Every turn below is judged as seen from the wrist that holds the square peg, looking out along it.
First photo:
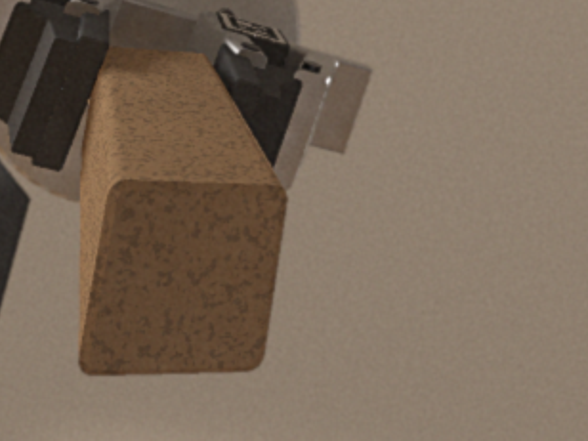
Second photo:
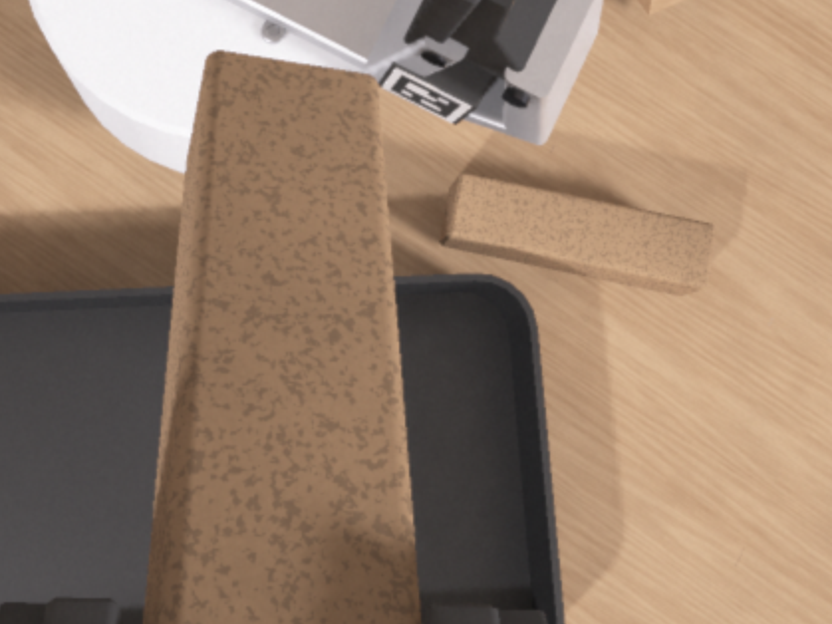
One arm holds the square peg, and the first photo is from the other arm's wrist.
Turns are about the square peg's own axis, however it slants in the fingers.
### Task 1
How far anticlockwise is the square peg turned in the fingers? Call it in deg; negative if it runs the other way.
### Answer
-10.7
